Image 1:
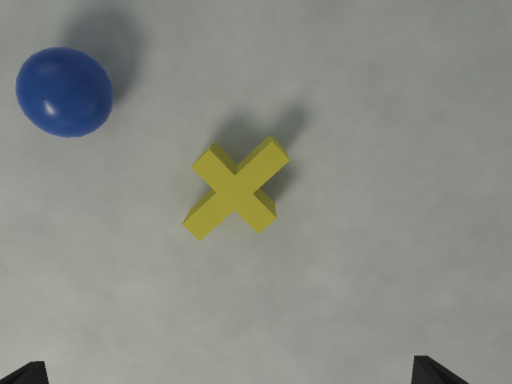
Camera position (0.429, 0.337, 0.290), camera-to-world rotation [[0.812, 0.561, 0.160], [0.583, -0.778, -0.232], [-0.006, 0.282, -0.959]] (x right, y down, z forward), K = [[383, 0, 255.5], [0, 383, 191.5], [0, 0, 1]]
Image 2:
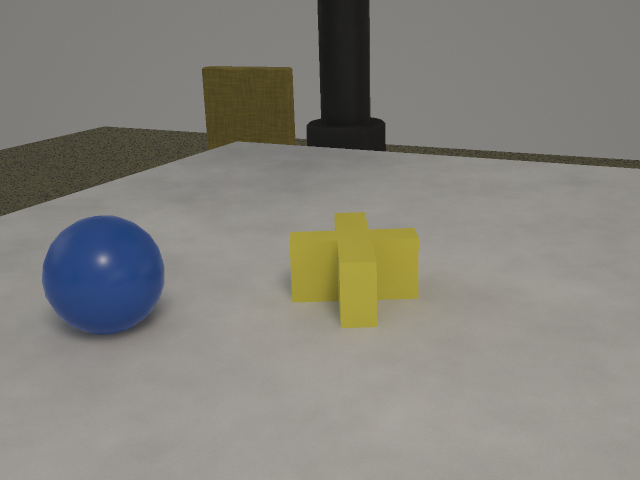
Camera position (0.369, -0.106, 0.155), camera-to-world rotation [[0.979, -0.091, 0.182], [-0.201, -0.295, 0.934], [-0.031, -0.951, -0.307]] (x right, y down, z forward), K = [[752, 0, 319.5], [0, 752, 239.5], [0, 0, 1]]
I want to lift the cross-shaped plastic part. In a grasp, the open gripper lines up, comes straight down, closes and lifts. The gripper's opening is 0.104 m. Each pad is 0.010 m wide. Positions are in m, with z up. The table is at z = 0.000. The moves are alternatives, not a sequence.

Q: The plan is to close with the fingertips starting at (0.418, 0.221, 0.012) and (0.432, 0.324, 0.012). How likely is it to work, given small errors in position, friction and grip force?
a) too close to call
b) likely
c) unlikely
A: b

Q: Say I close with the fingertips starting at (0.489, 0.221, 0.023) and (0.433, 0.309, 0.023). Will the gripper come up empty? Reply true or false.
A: false

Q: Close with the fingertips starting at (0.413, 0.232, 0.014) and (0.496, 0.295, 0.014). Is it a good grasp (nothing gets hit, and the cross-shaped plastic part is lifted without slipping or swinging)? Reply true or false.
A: true
